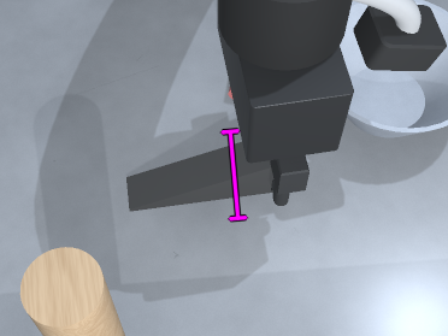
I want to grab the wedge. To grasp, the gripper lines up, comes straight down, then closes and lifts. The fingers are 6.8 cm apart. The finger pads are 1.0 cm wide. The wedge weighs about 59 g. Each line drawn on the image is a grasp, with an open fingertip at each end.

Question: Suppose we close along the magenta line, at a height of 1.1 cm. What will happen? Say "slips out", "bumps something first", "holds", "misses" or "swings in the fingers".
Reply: holds
